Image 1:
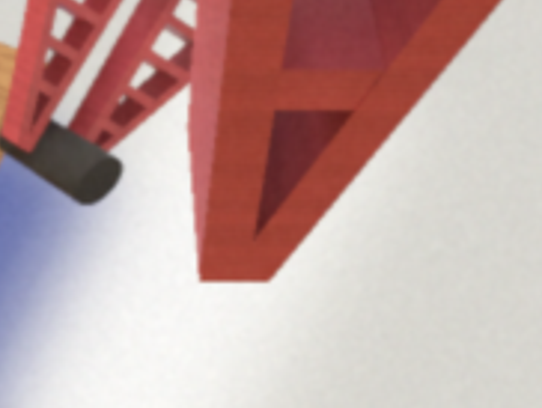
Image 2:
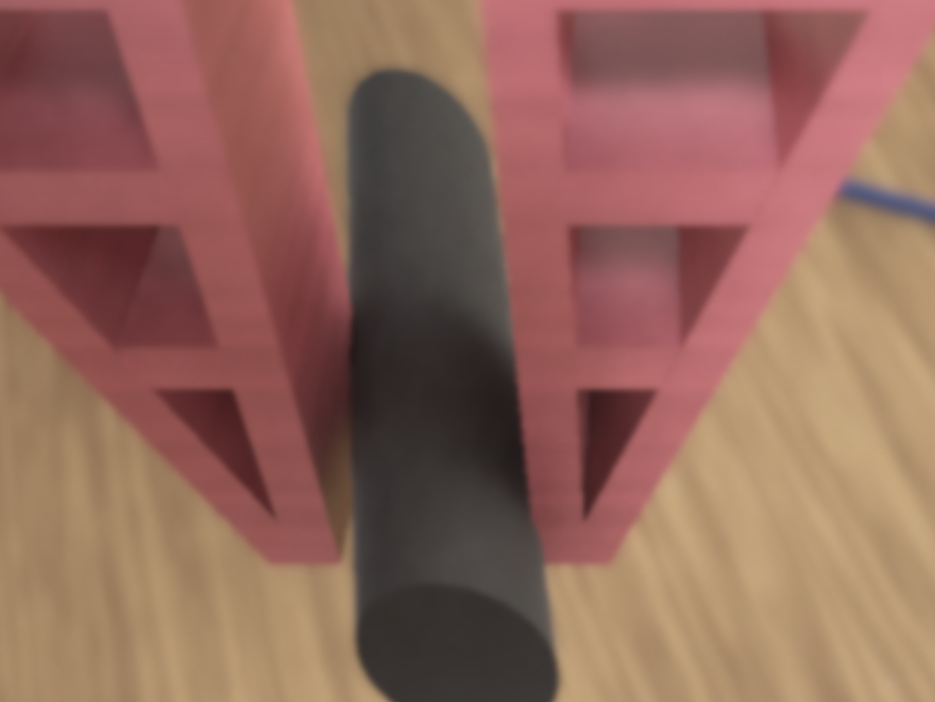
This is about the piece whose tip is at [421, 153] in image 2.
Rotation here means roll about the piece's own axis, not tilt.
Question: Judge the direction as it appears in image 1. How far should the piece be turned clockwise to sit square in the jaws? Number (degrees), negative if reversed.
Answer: -19
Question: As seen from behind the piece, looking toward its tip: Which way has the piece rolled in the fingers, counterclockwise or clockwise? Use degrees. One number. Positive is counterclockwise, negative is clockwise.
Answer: +19
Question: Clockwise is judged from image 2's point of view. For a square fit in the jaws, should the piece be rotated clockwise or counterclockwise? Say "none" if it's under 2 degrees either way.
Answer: Clockwise
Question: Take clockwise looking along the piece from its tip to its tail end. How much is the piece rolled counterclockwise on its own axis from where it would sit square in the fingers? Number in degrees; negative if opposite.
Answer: -19
